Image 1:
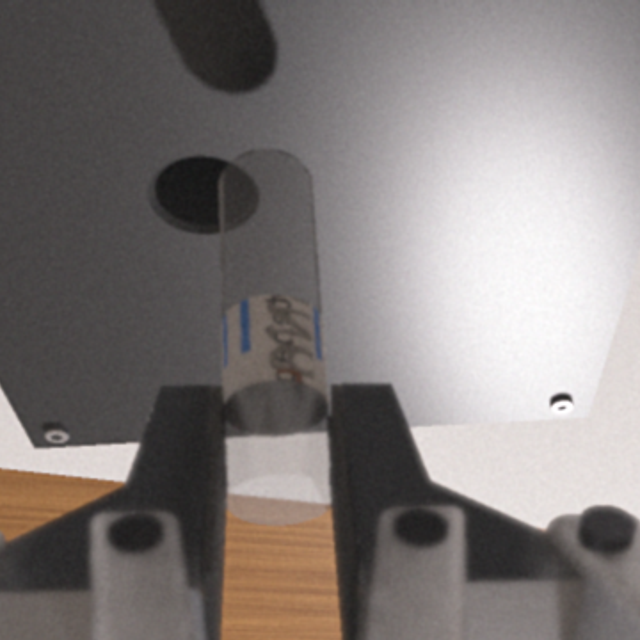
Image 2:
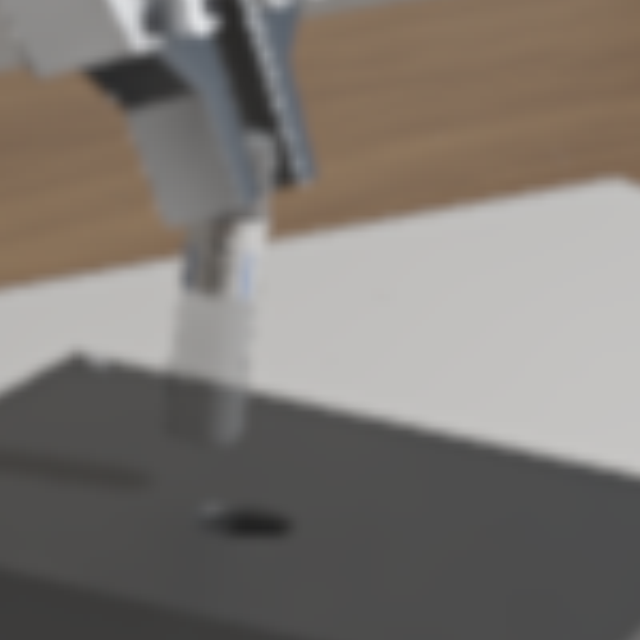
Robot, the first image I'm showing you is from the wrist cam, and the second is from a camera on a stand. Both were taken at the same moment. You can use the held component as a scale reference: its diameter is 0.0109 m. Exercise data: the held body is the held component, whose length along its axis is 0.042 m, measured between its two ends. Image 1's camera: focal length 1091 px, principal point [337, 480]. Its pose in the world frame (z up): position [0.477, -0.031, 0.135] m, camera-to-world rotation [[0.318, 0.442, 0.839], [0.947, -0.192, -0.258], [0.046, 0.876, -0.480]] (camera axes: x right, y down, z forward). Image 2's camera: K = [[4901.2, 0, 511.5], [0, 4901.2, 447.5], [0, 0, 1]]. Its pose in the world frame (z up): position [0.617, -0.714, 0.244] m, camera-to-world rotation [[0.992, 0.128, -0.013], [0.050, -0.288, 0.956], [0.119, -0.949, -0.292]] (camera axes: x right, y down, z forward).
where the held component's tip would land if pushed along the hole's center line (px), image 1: [264, 129]
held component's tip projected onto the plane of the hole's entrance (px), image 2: [195, 489]
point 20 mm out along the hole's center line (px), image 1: [201, 321]
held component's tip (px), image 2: [201, 434]
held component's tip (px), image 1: [265, 179]
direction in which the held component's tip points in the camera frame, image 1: [-0.06, -0.88, 0.47]

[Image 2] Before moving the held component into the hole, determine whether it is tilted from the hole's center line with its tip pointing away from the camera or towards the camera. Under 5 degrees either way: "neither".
neither
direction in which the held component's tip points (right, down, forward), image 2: [-0.13, 0.95, 0.28]

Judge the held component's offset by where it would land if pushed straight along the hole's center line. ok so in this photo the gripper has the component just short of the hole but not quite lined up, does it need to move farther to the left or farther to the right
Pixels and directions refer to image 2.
farther to the right

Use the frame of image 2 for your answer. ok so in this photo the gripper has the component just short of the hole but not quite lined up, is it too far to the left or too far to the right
too far to the left
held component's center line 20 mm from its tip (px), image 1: [272, 317]
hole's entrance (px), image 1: [203, 197]
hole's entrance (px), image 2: [242, 521]
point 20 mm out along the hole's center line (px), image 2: [257, 382]

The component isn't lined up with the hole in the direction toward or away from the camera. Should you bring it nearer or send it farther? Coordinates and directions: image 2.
Nearer
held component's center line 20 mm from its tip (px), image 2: [217, 295]
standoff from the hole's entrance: 8.0 mm
